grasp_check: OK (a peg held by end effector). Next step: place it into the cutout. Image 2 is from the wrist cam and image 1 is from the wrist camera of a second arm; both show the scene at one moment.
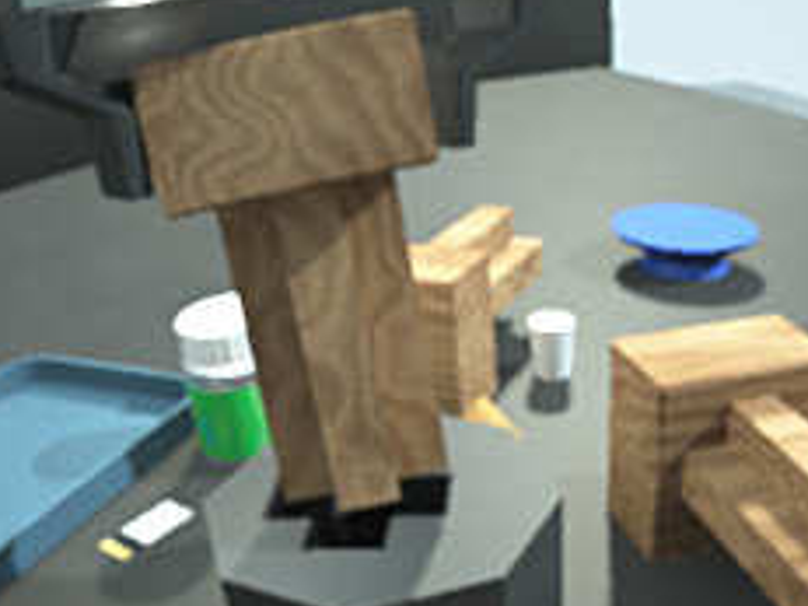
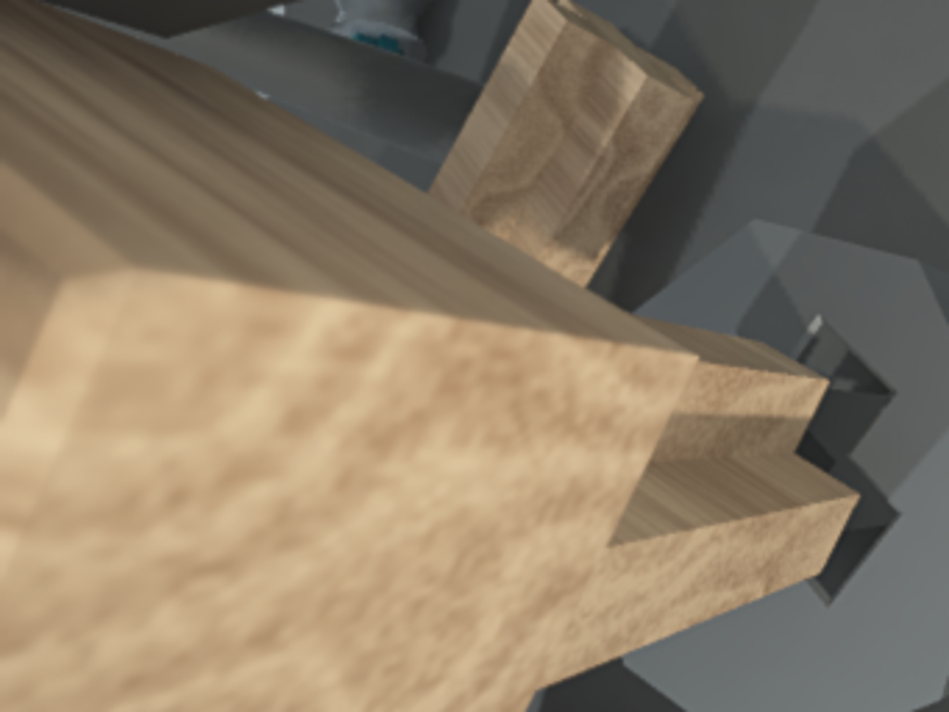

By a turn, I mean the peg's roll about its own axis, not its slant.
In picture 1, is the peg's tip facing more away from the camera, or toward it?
Away

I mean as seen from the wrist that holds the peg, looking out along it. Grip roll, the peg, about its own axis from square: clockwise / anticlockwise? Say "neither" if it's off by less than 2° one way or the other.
Clockwise

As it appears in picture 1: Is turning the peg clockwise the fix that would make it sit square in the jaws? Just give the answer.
No

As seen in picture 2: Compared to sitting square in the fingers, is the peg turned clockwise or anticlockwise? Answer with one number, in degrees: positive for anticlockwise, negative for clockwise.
-26
